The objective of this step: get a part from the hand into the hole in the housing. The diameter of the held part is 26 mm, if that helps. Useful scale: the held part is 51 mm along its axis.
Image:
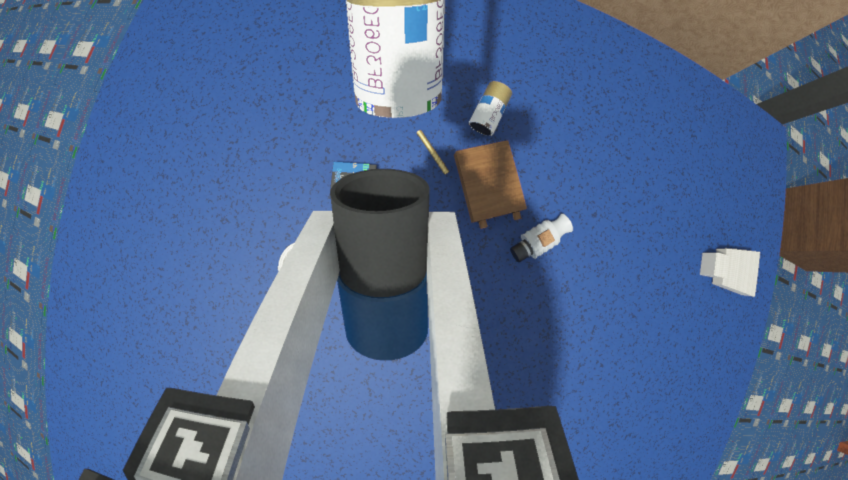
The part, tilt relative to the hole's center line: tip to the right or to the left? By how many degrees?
2.1° right

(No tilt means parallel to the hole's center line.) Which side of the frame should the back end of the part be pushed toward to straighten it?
Right

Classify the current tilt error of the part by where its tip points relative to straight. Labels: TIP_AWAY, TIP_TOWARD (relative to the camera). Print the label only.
TIP_AWAY

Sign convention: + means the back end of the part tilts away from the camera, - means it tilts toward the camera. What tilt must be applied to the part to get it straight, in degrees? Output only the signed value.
+12.7

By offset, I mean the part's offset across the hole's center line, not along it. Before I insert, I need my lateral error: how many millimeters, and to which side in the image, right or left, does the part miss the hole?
6.4 mm, right

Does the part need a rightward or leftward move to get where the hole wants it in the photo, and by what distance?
Leftward, 6.4 mm

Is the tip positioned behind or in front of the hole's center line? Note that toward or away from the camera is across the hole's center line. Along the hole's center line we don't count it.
behind

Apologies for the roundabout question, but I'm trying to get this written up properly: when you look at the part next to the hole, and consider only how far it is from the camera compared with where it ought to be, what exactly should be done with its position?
Move it closer to the camera
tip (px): (398, 98)
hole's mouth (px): (379, 188)
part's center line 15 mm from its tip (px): (397, 52)
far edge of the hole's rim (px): (380, 171)
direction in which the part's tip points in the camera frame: [-0.01, 0.68, 0.73]
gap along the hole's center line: 30.3 mm
